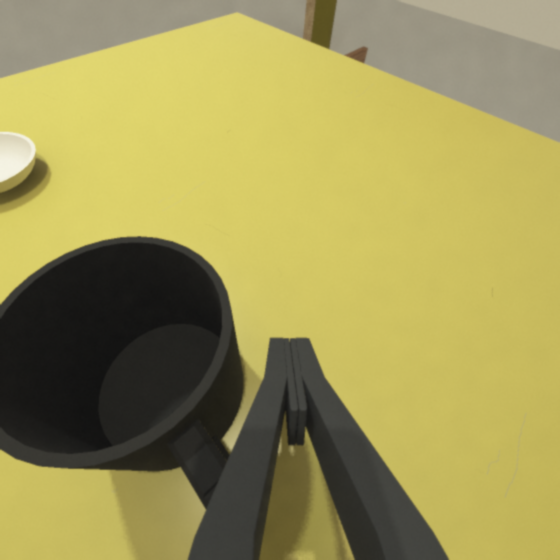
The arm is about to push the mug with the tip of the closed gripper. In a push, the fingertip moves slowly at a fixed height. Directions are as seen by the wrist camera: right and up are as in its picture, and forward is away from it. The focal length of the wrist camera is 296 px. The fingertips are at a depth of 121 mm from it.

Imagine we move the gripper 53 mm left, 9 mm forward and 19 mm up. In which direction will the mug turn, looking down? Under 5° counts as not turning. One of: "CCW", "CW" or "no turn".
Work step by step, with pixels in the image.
The push goes from (288, 352) to (166, 304).
In the image, it goes mostly left.
The center of mass is at (159, 377). Projected to the push's height, it's at (135, 354).
The push's line passes above the center of mass.
Pushing left, above the center of mass, turns it counterclockwise.
Answer: CCW
